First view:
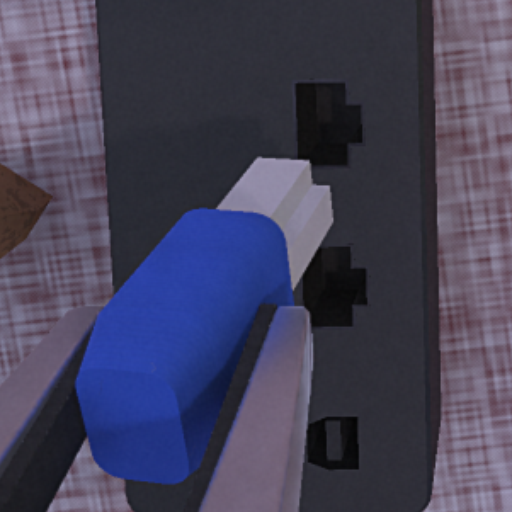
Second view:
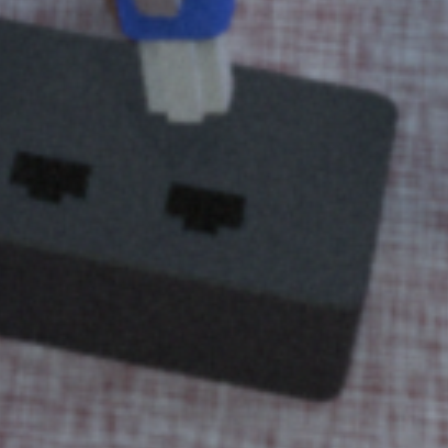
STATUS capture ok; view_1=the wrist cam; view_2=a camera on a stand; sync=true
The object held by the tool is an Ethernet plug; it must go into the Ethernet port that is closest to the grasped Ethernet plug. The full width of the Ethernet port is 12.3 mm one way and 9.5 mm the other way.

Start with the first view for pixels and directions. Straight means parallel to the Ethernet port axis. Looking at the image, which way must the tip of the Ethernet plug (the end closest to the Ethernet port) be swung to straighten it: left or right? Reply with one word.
left
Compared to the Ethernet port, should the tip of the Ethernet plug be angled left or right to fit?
Left.
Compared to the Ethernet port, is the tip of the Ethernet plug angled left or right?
Right.
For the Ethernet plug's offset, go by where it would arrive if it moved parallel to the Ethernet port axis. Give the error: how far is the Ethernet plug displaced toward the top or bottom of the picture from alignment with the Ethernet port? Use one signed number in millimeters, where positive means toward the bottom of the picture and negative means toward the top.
+5 mm
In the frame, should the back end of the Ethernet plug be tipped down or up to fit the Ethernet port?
up
